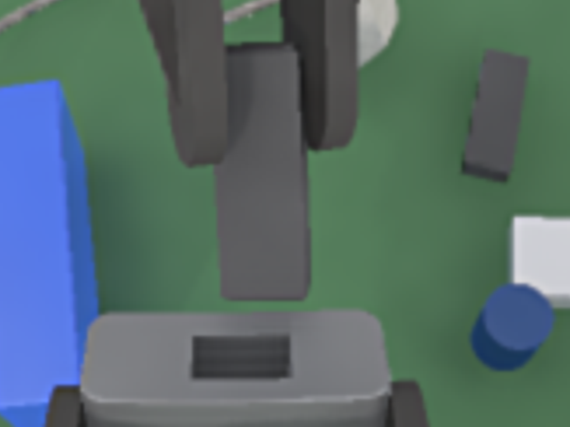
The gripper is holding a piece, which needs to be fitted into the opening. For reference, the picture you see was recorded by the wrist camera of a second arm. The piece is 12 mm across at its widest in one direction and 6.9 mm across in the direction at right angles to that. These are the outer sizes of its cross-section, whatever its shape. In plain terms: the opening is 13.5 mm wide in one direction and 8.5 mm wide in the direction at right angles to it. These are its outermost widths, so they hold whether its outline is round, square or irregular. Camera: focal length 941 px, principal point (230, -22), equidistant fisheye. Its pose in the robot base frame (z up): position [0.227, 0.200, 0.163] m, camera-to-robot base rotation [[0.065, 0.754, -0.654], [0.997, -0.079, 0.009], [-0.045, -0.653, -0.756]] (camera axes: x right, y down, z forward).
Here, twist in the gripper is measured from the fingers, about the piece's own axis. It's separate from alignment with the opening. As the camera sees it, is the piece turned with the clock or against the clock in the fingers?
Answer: with
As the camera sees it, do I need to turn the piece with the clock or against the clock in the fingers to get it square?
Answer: against
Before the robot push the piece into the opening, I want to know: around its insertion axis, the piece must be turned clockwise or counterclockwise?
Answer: Counterclockwise
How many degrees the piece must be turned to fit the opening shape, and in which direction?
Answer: 11° counterclockwise
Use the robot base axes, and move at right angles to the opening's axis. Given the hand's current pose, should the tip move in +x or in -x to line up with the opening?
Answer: +x
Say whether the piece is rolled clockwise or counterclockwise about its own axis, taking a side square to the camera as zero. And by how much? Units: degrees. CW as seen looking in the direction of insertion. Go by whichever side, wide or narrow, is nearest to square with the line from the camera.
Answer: clockwise, 10 degrees
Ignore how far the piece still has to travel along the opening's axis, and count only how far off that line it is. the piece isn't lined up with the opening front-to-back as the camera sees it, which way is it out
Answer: back, away from the camera
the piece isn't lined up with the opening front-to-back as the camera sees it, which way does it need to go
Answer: forward, toward the camera
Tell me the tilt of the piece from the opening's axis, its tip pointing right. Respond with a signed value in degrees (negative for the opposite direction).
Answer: 3
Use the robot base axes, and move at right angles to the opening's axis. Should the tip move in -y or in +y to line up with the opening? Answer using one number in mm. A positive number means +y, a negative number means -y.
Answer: -4.1
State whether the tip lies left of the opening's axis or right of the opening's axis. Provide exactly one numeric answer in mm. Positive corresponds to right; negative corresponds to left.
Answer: 3.5
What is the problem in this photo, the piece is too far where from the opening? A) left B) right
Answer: B
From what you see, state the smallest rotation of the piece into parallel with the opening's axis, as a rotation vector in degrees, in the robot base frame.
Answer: [-1, 20, -2]
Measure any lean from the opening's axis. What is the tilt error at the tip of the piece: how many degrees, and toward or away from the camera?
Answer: 20° toward the camera
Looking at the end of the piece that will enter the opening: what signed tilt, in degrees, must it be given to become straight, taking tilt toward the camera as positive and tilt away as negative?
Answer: -20°
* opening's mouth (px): (241, 357)
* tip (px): (267, 293)
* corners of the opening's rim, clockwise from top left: (192, 335), (290, 334), (294, 378), (190, 380)
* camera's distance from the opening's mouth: 13.0 cm
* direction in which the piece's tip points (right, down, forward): [0.05, 1.00, 0.05]
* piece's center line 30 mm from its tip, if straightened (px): (269, 115)
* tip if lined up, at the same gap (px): (241, 347)
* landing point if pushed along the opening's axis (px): (267, 303)
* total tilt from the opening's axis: 20 degrees
